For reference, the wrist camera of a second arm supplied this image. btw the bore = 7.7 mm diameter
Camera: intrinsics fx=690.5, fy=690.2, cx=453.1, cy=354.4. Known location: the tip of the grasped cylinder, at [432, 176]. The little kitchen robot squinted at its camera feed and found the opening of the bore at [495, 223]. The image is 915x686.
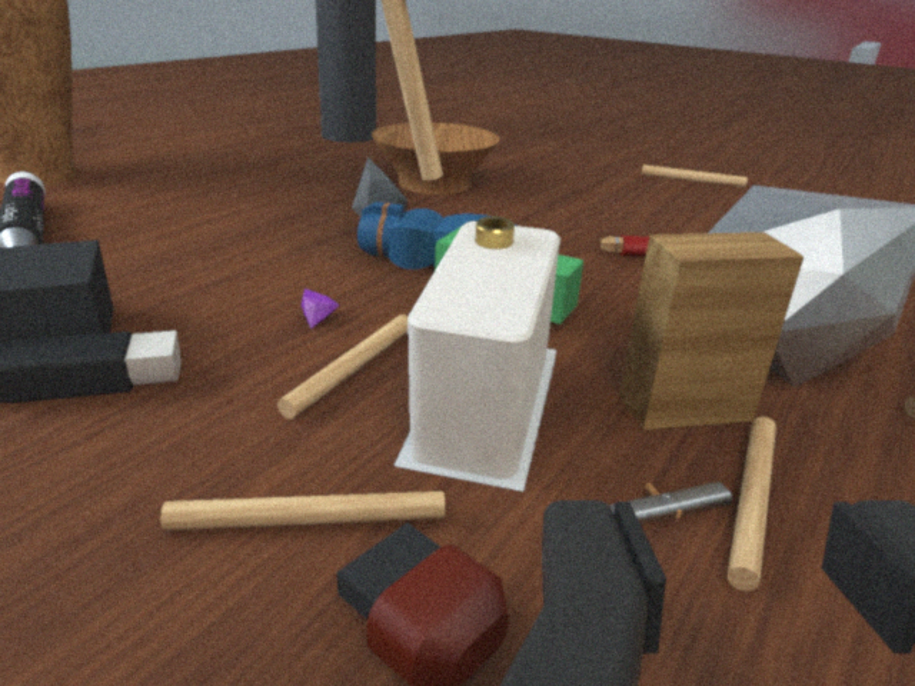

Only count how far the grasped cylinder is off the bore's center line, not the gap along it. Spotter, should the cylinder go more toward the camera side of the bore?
Yes

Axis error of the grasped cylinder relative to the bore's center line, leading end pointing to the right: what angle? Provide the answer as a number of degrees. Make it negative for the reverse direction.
+12

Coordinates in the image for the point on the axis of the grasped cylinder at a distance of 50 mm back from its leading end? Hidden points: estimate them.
[397, 17]

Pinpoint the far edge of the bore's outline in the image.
[494, 218]

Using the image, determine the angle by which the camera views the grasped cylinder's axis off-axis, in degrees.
69 deg

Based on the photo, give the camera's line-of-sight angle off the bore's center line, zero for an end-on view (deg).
66 deg

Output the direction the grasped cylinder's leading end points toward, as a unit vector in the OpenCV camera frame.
[0.19, 0.80, 0.58]

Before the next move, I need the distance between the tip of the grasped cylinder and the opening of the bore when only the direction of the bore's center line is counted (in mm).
3 mm

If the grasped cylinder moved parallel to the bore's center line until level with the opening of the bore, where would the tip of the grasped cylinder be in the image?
[432, 184]
